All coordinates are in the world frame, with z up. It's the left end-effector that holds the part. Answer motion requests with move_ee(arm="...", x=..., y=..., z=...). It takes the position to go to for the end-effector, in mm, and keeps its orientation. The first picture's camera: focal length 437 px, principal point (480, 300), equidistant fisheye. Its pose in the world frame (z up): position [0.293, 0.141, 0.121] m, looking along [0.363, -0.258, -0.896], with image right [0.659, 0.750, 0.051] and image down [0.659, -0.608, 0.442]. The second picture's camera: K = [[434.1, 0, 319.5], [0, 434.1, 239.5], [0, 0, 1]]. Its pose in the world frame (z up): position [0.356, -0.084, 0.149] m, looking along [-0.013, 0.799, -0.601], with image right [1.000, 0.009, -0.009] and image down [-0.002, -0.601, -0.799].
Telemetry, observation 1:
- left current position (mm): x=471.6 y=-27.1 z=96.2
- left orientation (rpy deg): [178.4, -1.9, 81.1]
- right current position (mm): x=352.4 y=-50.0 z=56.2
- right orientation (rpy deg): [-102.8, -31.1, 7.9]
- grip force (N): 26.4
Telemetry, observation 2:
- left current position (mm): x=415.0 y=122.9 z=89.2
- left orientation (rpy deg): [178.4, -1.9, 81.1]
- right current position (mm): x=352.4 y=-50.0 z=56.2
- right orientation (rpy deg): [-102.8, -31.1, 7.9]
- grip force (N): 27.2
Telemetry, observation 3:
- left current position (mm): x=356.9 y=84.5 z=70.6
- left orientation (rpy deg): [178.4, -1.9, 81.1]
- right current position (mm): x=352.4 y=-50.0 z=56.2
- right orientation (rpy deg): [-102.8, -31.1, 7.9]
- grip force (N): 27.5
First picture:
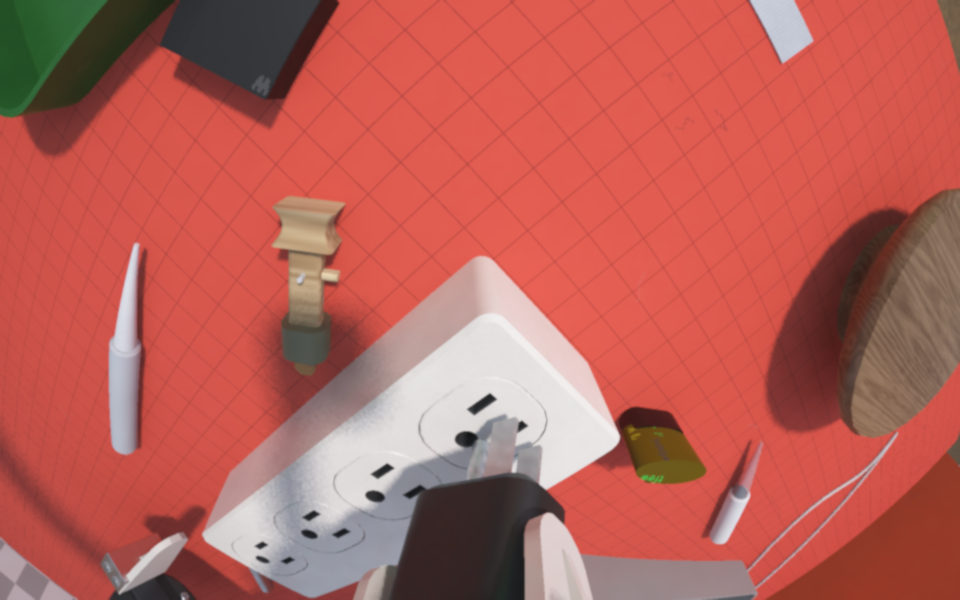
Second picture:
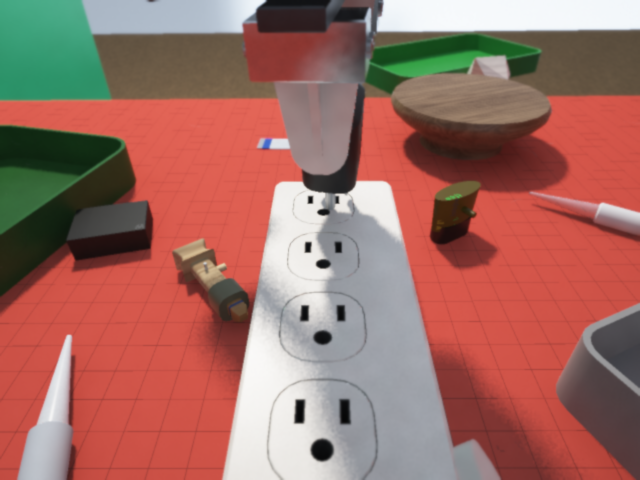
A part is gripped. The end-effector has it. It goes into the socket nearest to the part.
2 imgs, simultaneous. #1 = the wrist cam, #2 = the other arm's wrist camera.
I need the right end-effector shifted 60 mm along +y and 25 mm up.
move_ee(arm="right", x=352.4, y=10.0, z=81.2)
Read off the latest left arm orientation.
[178.4, -1.9, 81.1]
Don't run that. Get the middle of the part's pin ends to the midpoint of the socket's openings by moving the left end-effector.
move_ee(arm="left", x=352.7, y=82.0, z=67.9)
